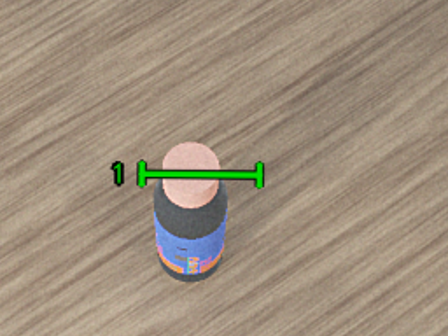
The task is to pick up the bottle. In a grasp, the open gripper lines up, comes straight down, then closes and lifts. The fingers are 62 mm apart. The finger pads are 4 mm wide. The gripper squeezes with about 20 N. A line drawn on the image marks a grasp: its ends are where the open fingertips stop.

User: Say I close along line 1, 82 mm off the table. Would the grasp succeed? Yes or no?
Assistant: No
